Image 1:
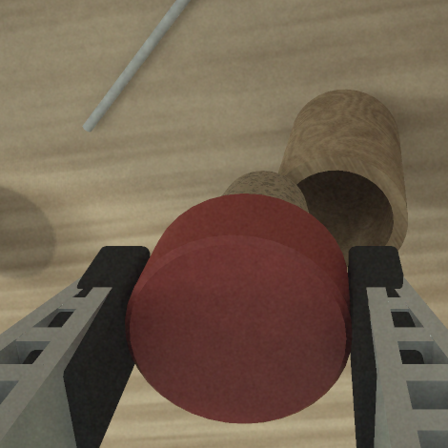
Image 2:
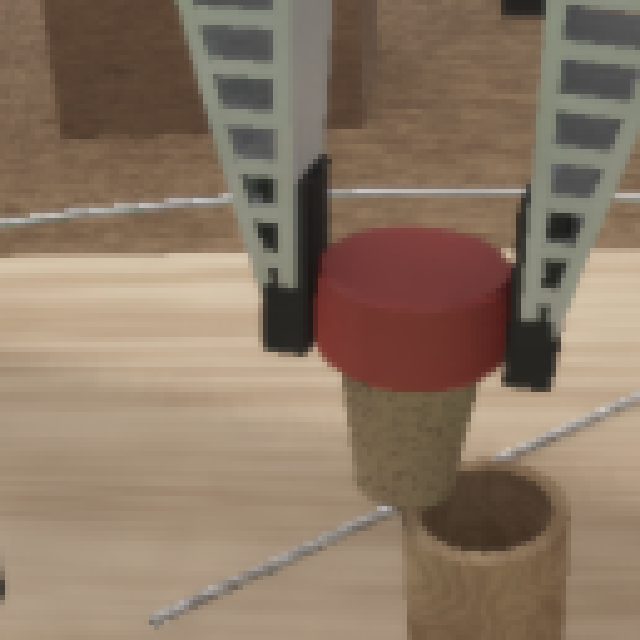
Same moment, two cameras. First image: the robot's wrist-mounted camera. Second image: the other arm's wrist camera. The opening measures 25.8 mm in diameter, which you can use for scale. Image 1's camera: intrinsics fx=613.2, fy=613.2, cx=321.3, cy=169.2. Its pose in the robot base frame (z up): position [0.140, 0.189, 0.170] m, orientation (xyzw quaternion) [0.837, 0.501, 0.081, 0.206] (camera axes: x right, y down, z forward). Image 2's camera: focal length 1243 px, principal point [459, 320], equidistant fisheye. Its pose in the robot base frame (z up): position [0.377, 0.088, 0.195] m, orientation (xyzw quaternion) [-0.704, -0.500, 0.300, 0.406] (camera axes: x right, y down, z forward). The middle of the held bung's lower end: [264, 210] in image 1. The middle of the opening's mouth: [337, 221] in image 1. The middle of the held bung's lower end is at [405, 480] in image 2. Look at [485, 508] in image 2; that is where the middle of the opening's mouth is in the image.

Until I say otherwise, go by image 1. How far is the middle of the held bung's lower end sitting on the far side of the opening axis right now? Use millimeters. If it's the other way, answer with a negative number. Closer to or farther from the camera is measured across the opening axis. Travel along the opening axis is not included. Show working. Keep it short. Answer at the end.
Image 1: tip at [264, 210], opening at [337, 221]
Image 2: tip at [405, 480], opening at [485, 508]
Let g be the gap along the axis, d the offset away from image 1's camera, and s the offset to the right in image 1
s ≈ -16.7 mm
In image 1 it looks -0.7 mm out along the axis: 0.5 g + 0.86 d + 0.1 s = -0.7
In image 2 it looks 5.6 mm out along the axis: 0.79 g - 0.58 d - 0.22 s = 5.6
Solving: g = 2.3 mm, d = -0.2 mm
So: -0.2

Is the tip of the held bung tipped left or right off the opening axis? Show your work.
Tip at [264, 210]
30 mm back along its center line: [249, 282]
If it were straight, that would be at [238, 290]
The difference has a component of 9.7 px right
At about 5.54 px/mm, that's 9.7 / 5.54 = 1.8 mm
Its tail end leans asin(1.8 / 30) = 3° that way, so its tip points left
So: Left

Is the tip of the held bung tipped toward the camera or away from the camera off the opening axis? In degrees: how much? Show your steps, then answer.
If it were straight, the held bung would be seen about 31° from end-on
It's seen about 26° from end-on
Its tail end leans 31 - 26 = 5° toward the camera, so its tip points away from the camera
So: 5° away

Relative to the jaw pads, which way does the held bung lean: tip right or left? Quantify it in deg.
0°

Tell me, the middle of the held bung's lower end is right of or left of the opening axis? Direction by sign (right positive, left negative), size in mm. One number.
-16.7

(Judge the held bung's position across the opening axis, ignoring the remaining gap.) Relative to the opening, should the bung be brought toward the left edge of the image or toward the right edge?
It should be brought toward the right edge.
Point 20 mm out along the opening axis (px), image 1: [332, 271]
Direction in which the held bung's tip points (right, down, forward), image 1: [0.00, -0.37, 0.93]
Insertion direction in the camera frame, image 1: [0.07, -0.43, 0.90]
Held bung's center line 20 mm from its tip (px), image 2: [409, 392]
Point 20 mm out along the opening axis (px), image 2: [484, 422]
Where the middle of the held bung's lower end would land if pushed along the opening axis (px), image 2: [405, 490]
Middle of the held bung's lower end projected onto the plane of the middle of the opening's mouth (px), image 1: [265, 205]

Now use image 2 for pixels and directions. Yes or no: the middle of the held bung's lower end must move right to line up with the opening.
Yes

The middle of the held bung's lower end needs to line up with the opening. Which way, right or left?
Right
